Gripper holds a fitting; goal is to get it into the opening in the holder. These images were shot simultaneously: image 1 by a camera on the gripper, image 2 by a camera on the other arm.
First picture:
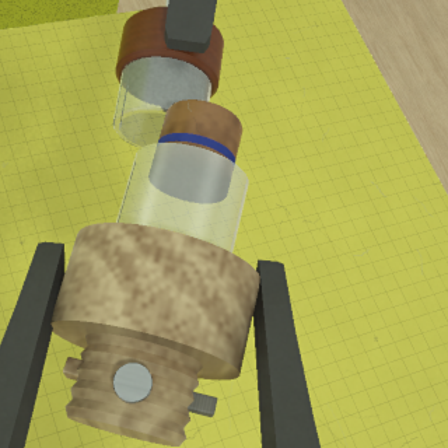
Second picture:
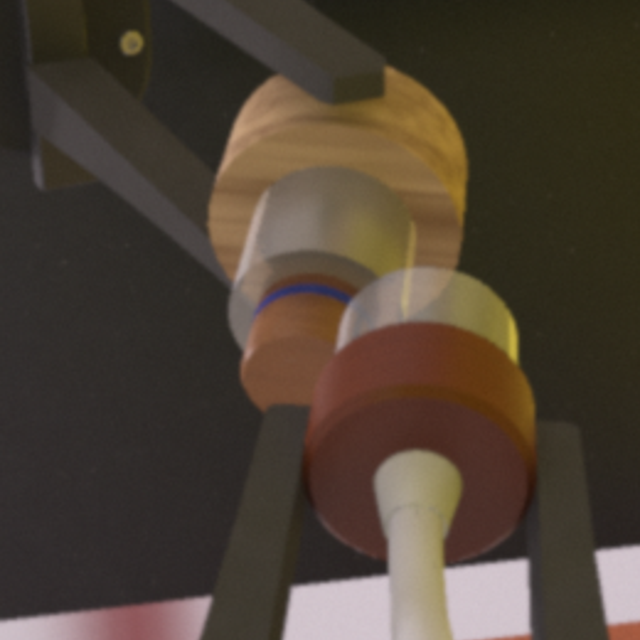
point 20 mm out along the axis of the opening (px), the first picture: (144, 221)
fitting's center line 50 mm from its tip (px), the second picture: (351, 148)
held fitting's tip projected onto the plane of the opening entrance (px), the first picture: (207, 105)
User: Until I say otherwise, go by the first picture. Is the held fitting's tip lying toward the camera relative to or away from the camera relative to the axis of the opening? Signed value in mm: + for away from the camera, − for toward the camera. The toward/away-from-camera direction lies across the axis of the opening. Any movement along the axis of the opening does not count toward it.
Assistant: -14.0
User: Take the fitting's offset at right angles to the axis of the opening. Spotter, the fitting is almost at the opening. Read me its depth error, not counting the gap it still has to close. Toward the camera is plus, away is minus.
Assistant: +14.0 mm
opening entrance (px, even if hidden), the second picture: (427, 341)
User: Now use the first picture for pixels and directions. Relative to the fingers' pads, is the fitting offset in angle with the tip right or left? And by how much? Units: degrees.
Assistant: right, 10°
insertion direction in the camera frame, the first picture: [0.13, -0.92, 0.36]
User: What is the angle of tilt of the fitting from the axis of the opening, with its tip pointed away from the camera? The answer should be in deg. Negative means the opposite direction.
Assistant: -1
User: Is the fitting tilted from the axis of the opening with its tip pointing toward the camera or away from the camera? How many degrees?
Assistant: toward, 1°
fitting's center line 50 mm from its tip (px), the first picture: (137, 378)
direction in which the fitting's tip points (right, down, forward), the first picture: [0.24, -0.91, 0.33]
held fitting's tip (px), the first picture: (205, 119)
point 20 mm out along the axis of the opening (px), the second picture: (434, 248)
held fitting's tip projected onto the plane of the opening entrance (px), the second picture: (301, 399)
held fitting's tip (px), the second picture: (304, 382)
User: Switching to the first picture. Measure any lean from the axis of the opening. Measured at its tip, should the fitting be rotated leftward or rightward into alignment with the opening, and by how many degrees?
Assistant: Leftward, 6°
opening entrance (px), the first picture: (158, 132)
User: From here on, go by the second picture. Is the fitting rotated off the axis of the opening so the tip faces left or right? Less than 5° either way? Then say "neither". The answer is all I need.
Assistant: neither
